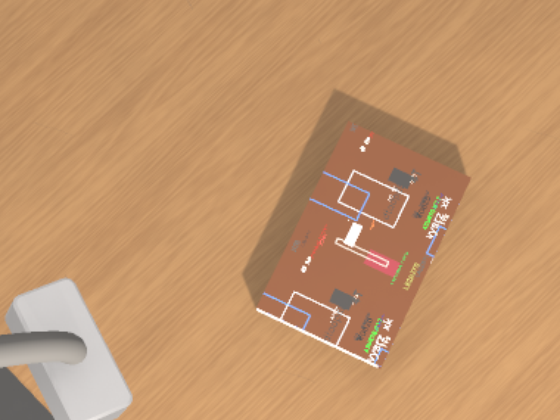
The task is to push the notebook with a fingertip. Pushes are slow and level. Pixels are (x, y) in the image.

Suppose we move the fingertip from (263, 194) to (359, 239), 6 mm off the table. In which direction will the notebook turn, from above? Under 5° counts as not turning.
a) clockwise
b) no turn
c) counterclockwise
b
